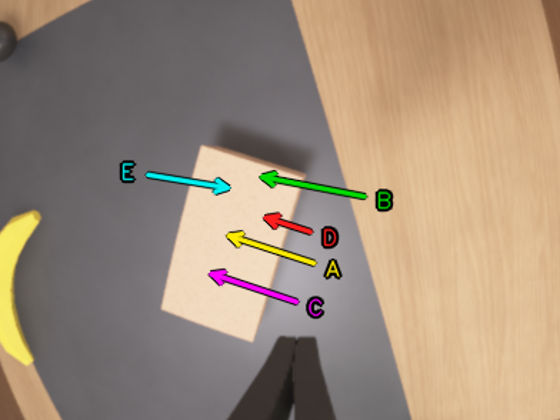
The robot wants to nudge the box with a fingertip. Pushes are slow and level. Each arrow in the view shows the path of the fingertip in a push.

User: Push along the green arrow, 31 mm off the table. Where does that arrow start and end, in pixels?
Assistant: From [364, 196] to [262, 177]

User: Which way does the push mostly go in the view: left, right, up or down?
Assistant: left

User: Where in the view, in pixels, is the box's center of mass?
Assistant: [232, 241]

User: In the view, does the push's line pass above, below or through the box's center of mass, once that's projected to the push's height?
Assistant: Above it

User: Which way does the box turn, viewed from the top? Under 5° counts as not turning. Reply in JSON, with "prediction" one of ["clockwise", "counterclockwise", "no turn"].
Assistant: {"prediction": "counterclockwise"}
